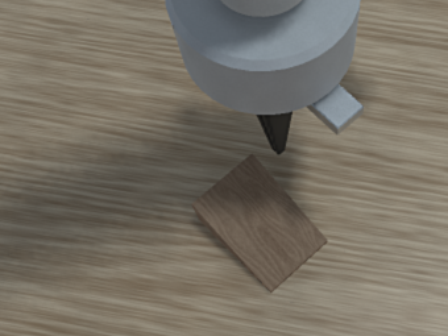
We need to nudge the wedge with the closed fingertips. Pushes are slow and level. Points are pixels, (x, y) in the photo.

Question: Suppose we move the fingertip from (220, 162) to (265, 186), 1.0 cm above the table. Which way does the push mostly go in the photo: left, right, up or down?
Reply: right

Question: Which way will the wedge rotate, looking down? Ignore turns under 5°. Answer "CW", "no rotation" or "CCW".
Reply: CW
